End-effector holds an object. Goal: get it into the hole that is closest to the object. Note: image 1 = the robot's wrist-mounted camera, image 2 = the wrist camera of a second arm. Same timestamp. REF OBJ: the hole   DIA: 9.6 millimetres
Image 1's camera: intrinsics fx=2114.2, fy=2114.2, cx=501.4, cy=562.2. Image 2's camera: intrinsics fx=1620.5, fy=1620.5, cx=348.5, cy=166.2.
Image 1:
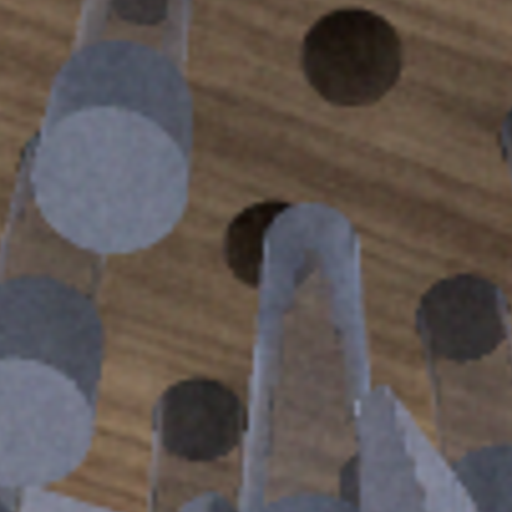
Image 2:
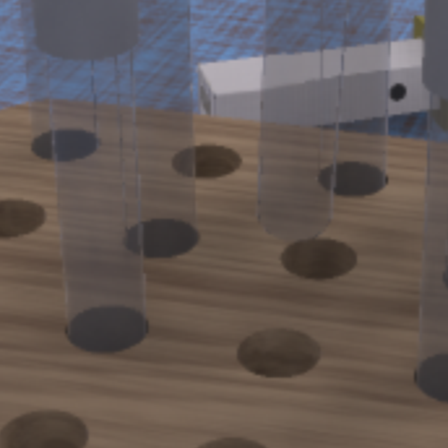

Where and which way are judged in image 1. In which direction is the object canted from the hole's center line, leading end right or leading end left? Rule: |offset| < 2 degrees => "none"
none
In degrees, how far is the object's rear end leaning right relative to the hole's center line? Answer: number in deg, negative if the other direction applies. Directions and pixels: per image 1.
-1
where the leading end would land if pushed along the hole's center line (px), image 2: (293, 274)
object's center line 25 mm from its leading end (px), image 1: (311, 323)
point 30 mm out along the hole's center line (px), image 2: (321, 38)
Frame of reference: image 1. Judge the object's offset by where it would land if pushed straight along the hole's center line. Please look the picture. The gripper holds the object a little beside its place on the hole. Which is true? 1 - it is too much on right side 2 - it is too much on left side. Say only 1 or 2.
1
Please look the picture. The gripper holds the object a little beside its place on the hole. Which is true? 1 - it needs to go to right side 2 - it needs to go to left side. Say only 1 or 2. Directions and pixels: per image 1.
2
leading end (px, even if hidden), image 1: (311, 247)
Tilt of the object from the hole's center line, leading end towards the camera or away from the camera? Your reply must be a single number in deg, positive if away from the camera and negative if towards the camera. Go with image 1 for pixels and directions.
8
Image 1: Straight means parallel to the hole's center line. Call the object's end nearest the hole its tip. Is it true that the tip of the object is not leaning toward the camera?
Yes
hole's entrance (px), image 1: (272, 247)
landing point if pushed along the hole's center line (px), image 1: (309, 215)
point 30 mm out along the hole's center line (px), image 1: (275, 384)
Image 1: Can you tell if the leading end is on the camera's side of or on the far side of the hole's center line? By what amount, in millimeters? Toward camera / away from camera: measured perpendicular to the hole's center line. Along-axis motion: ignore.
3 mm to the camera's side
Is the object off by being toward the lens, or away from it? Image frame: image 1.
Toward the lens, 3 mm.
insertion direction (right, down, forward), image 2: [-0.02, 0.87, 0.49]
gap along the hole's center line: 8 mm
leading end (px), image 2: (293, 219)
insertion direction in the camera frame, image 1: [-0.10, -0.52, 0.85]
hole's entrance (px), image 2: (318, 258)
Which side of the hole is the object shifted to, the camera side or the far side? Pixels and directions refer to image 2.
The camera side, 4 mm.
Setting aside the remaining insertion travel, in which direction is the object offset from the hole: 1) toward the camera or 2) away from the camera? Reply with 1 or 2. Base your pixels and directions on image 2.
1
